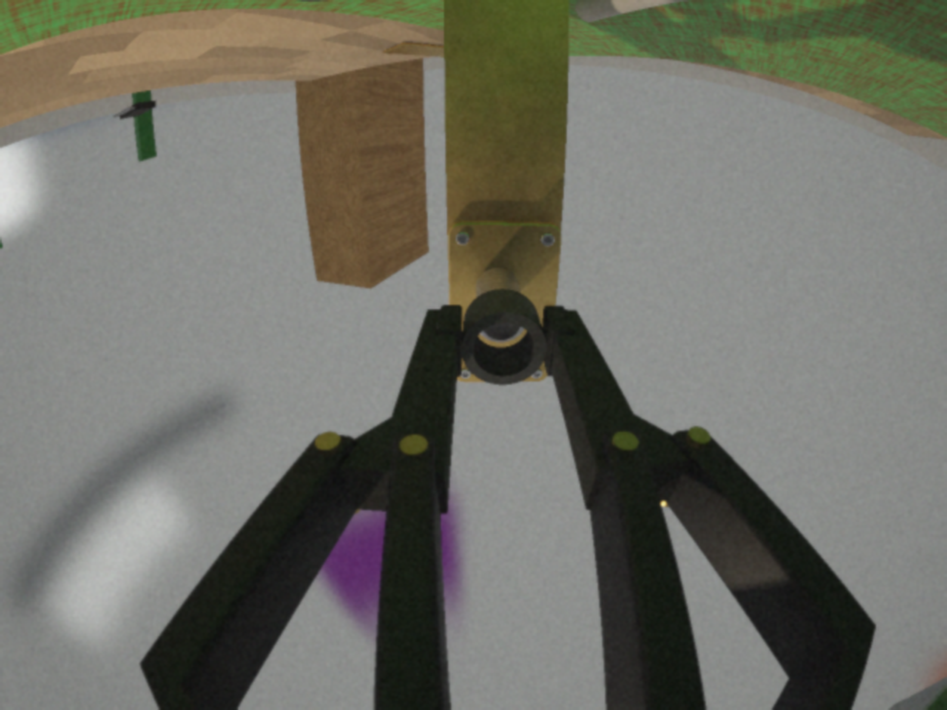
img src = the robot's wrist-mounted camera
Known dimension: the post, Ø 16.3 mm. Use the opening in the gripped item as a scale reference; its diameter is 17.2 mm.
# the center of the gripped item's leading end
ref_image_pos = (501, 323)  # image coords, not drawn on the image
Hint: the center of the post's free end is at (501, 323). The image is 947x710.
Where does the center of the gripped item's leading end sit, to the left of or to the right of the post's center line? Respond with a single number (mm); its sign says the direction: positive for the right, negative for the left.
0.0
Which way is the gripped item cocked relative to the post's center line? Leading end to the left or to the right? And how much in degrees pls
0 degrees
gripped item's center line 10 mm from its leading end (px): (503, 339)
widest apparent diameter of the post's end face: 40 px
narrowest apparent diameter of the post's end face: 35 px
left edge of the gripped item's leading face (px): (463, 327)
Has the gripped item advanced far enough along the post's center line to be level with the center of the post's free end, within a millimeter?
yes
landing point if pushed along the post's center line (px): (501, 323)
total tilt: 0 degrees
